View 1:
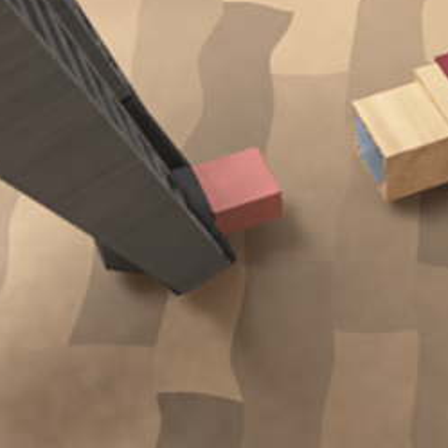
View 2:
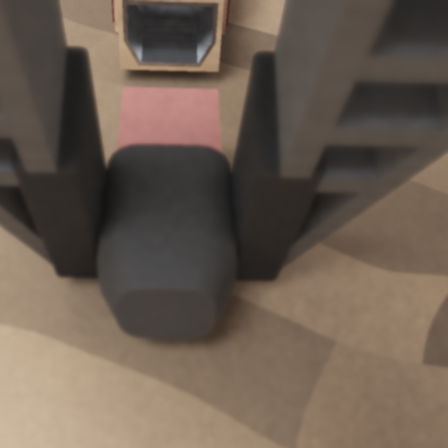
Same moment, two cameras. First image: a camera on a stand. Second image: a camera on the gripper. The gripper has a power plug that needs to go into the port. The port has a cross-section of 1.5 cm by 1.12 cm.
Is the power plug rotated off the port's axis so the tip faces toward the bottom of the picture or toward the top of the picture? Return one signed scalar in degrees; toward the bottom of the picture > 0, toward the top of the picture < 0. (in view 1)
0
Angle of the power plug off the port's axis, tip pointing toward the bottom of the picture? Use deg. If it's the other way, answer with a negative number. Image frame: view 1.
0
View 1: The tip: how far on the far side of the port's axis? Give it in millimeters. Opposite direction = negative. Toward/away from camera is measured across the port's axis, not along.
0
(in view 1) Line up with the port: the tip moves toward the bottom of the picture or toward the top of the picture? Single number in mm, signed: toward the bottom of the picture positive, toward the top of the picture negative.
0
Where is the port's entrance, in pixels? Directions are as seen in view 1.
(369, 152)
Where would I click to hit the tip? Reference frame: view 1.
(271, 185)
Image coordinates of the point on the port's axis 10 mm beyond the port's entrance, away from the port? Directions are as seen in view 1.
(327, 165)
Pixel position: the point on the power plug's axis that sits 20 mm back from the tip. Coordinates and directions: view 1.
(181, 213)
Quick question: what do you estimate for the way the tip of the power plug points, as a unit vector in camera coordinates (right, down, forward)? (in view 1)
[0.90, -0.32, 0.30]
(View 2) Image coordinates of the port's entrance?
(169, 35)
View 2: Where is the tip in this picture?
(170, 115)
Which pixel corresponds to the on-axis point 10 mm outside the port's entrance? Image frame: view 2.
(169, 67)
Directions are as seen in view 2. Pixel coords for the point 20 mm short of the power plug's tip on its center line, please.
(168, 205)
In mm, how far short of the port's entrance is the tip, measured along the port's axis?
23 mm
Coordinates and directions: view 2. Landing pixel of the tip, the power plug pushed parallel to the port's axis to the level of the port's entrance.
(171, 35)
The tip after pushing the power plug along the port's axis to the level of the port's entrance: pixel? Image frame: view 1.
(369, 153)
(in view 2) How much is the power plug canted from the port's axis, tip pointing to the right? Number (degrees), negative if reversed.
0
